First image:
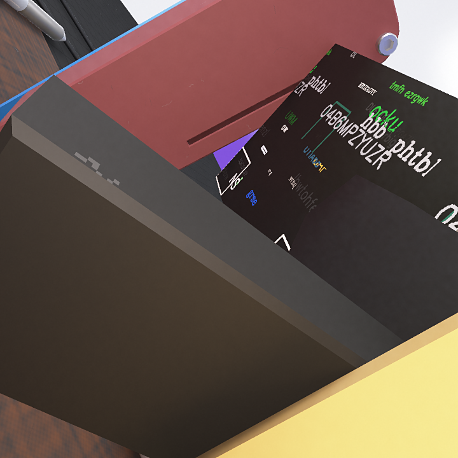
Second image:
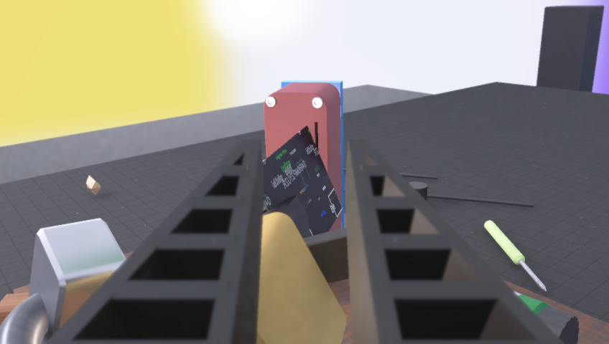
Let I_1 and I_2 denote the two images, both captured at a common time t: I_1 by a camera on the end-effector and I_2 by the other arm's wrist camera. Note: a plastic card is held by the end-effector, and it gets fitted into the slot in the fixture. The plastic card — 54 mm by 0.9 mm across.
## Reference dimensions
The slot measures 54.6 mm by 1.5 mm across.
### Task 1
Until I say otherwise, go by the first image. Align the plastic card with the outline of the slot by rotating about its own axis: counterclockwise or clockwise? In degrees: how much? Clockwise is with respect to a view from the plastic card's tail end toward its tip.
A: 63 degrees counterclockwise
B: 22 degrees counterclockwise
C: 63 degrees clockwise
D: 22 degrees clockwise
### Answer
D
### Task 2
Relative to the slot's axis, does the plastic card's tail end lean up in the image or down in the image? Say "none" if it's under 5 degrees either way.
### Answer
none
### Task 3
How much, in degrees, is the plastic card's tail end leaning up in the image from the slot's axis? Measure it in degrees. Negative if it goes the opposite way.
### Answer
+1
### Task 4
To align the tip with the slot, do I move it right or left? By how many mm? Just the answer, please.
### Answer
left, 2 mm
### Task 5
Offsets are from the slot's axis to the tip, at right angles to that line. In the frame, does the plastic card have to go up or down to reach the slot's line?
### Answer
It has to go up in the frame.
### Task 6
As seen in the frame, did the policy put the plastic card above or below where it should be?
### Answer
Below
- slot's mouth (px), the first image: (266, 102)
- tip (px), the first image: (273, 114)
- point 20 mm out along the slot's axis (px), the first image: (282, 123)
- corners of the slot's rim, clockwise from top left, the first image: (189, 140), (344, 57), (346, 62), (191, 144)
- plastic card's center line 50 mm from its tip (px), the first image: (323, 181)
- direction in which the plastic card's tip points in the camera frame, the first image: [-0.13, -0.51, 0.85]
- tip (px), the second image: (324, 167)
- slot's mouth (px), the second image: (317, 167)
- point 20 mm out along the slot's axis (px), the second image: (308, 178)
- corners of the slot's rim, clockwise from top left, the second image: (315, 123), (317, 123), (319, 208), (317, 208)
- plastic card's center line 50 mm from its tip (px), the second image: (299, 197)
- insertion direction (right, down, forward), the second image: [0.26, -0.31, 0.91]
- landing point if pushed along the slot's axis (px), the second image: (324, 167)
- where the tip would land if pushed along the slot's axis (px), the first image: (272, 114)
